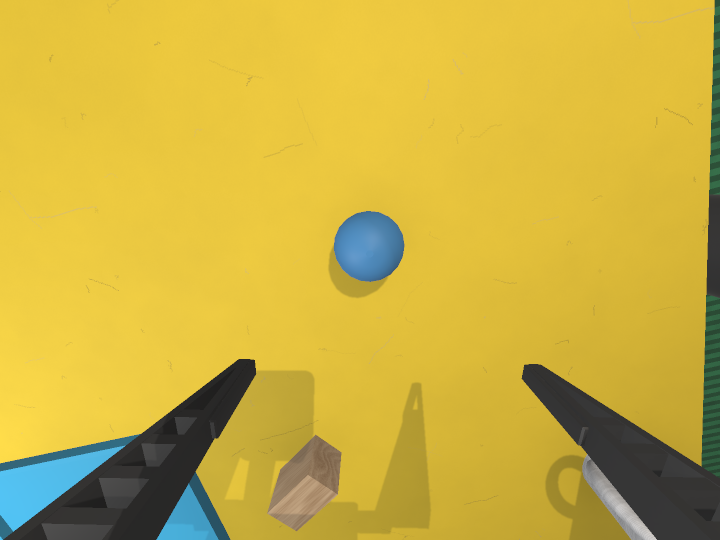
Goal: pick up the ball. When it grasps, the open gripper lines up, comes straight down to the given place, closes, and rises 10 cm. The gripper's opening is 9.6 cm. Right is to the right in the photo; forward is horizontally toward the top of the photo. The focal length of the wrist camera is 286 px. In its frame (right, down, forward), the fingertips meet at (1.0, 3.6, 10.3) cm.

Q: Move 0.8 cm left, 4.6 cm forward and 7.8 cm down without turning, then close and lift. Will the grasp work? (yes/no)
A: no

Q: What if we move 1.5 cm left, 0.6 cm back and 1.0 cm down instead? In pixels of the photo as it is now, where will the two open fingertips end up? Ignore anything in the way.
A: (229, 365) and (470, 369)

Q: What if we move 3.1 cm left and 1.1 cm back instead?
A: (175, 392) and (432, 397)

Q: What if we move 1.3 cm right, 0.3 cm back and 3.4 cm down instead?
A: (309, 330) and (510, 333)
